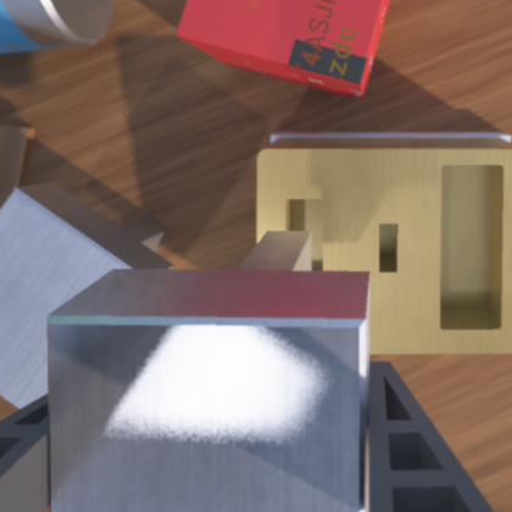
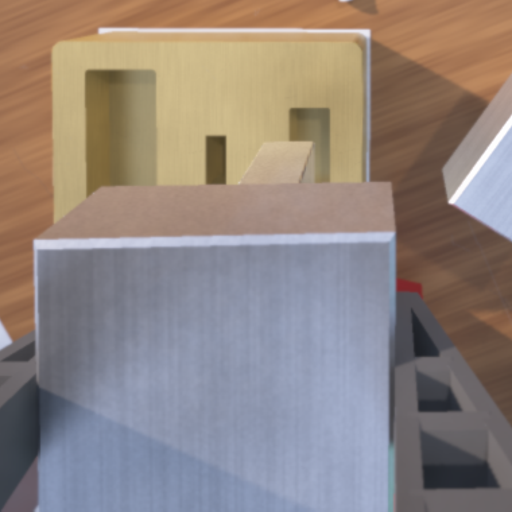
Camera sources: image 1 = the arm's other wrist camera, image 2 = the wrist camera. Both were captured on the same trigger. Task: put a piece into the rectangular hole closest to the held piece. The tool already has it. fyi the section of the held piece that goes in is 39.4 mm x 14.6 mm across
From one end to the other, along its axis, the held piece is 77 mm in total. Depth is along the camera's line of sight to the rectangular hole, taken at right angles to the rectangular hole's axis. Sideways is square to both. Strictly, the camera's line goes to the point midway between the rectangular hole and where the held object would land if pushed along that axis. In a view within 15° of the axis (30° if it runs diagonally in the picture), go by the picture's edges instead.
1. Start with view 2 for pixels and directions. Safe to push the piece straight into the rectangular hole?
No. Swing the piece's tail end 2° to the left, pivoting on its leading end. Then slide it straight in.
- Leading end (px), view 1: (288, 291)
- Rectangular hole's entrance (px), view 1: (304, 248)
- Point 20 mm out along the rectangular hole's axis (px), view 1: (297, 266)
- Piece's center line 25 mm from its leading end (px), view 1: (271, 330)
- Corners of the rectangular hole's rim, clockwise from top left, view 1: (285, 199), (323, 199), (322, 296), (285, 297)
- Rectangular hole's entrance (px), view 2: (309, 162)
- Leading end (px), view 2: (289, 208)
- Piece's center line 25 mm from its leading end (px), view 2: (274, 250)
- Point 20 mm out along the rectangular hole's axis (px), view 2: (300, 182)
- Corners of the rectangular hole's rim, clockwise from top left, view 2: (289, 107), (330, 107), (330, 215), (289, 215)
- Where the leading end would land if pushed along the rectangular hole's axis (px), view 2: (309, 162)
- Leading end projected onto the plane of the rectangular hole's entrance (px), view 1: (304, 248)
